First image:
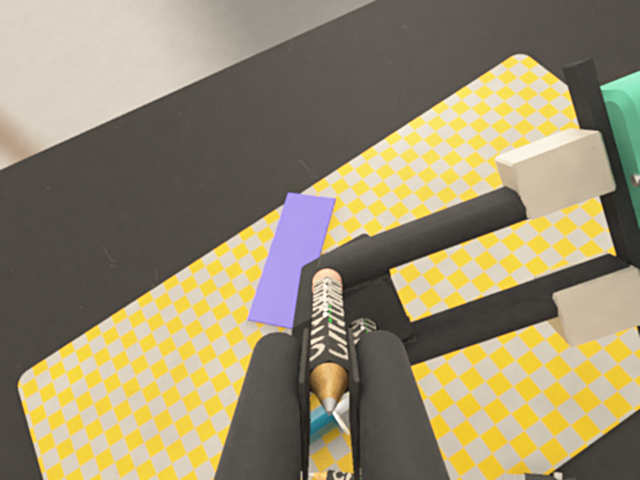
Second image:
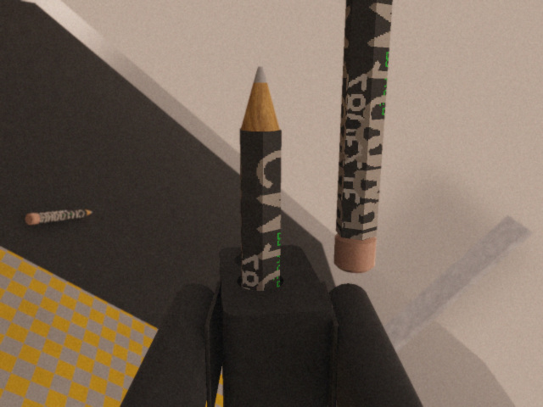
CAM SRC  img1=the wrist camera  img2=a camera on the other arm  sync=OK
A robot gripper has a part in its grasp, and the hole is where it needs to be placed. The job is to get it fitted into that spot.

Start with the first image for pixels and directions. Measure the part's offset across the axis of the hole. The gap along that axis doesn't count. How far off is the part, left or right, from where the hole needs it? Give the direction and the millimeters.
1 mm left

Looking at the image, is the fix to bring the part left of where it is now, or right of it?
The fix is to bring it right.

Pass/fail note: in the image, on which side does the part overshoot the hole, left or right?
Left

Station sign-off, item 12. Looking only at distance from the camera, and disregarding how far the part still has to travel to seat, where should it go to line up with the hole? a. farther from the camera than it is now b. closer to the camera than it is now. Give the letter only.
a

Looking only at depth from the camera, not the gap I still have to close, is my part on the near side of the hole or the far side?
It's on the near side.
